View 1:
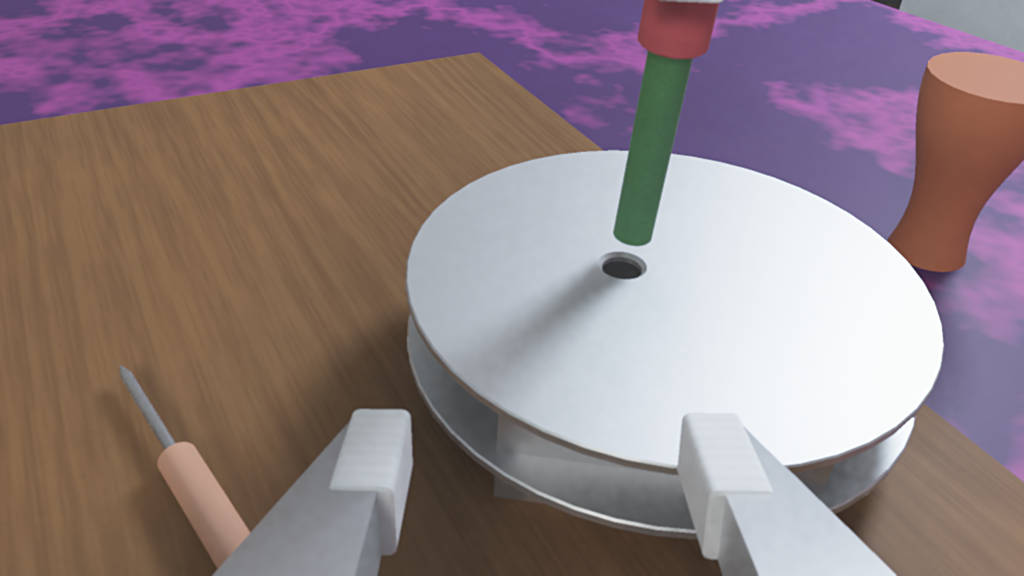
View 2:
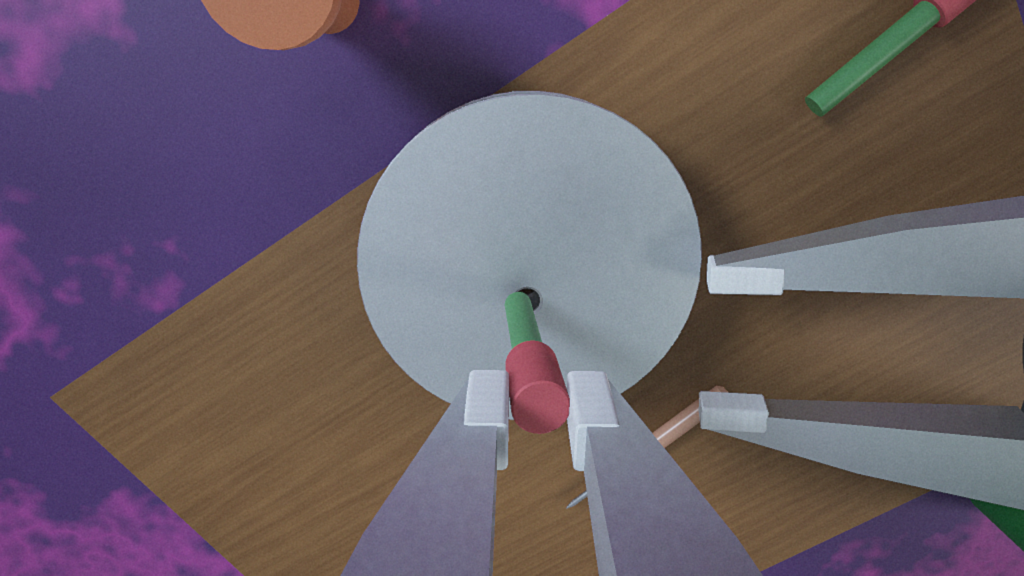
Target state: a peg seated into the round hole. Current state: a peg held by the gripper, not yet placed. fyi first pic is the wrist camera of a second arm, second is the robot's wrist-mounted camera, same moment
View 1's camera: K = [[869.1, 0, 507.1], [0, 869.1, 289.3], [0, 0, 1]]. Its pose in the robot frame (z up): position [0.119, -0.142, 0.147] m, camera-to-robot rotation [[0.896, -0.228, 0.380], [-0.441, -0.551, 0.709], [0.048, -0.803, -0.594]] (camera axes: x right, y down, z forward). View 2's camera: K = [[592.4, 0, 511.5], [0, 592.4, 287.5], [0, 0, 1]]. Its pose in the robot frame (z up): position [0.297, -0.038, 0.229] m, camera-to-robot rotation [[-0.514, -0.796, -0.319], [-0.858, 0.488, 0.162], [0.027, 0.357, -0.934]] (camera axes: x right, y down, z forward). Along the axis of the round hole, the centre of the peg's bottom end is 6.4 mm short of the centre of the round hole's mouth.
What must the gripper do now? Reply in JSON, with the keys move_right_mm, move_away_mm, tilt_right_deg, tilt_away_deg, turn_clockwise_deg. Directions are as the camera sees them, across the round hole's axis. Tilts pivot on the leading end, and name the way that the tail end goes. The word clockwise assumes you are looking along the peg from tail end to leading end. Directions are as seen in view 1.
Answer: {"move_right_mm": -1.2, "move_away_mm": -3.8, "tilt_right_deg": -2, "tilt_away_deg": 2, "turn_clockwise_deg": 0}
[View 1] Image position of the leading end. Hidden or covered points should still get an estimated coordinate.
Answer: [632, 234]
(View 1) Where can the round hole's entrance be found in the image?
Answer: [622, 265]
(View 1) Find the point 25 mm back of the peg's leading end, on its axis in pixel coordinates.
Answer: [652, 140]
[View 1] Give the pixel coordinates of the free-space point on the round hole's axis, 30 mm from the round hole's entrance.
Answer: [640, 150]
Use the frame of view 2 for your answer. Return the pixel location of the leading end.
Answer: [517, 304]
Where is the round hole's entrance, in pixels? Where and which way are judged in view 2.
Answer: [527, 301]
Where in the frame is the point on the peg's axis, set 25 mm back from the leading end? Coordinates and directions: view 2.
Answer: [524, 332]
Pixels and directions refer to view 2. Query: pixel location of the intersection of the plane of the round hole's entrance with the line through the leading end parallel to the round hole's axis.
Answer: [517, 297]
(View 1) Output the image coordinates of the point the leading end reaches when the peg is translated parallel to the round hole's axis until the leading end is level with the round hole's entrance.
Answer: [628, 257]
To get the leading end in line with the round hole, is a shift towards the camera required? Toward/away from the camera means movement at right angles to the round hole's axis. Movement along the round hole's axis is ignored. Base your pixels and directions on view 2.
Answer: No
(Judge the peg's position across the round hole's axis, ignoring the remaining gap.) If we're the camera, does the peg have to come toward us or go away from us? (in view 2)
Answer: away from us
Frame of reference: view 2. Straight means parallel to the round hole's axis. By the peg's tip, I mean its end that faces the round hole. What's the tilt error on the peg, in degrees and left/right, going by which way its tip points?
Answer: 3° left
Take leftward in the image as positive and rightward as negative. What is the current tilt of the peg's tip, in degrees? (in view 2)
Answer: 3°
